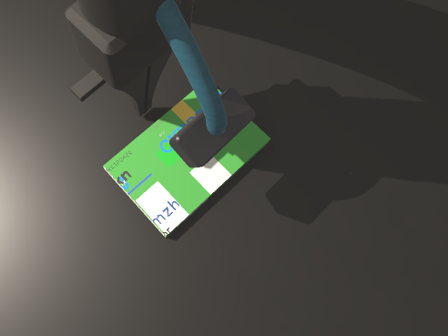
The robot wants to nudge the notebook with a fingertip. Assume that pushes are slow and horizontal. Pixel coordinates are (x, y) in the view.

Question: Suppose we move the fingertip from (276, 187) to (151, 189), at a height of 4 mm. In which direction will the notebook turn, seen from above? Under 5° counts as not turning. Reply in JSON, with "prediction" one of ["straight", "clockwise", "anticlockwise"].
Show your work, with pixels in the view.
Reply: In the view, it goes mostly left.
The center of mass is at (187, 154).
The push's line passes below the center of mass.
Pushing left, below the center of mass, turns it clockwise.
Answer: {"prediction": "clockwise"}
